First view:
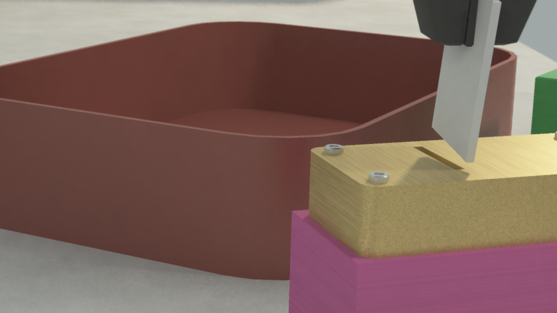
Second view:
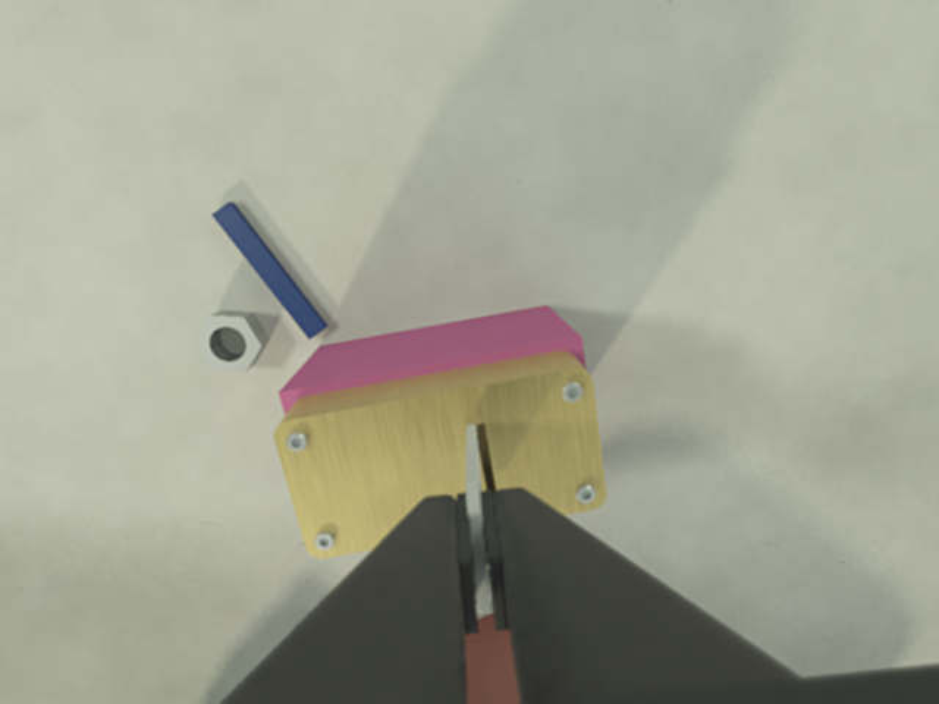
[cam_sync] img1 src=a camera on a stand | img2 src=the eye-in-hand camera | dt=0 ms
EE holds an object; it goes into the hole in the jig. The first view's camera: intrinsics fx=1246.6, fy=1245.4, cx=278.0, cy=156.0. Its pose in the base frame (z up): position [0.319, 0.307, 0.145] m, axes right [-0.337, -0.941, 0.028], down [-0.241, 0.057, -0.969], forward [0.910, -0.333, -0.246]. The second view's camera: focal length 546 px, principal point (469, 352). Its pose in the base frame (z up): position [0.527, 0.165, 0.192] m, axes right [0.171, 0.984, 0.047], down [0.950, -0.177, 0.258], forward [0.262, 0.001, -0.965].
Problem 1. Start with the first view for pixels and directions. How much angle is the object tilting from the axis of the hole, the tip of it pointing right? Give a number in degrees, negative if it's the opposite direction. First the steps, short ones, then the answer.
Tip at (452, 144)
20 mm back along its center line: (464, 68)
If it were straight, that would be at (457, 65)
The difference has a component of 7.4 px right
At about 4.12 px/mm, that's 7.4 / 4.12 = 1.8 mm
Its back end leans asin(1.8 / 20) = 5° that way, so its tip points left
=> -5

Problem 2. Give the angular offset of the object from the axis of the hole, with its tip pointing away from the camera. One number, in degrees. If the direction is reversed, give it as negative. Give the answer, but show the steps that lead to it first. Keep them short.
If it were straight, the object would be seen about 77° from end-on
It's seen about 69° from end-on
Its back end leans 77 - 69 = 8° towards the camera, so its tip points away from the camera
=> 8

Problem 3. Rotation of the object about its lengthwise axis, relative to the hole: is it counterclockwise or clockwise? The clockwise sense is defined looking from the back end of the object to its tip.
Clockwise
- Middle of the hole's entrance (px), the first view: (438, 157)
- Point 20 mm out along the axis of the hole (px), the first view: (442, 79)
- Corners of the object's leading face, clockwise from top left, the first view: (431, 127), (439, 127), (473, 162), (465, 162)
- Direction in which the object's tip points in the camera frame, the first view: [-0.10, 0.92, 0.38]
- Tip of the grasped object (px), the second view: (475, 471)
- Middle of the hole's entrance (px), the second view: (487, 467)
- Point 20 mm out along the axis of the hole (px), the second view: (494, 510)
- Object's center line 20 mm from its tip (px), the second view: (476, 502)
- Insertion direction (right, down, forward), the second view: [-0.05, -0.26, 0.97]
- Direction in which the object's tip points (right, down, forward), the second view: [0.00, -0.11, 0.99]
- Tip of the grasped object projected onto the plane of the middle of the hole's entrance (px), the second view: (474, 464)
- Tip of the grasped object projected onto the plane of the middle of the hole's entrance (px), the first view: (451, 158)

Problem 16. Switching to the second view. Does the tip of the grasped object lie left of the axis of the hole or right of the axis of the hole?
Left

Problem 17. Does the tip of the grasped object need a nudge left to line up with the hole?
No
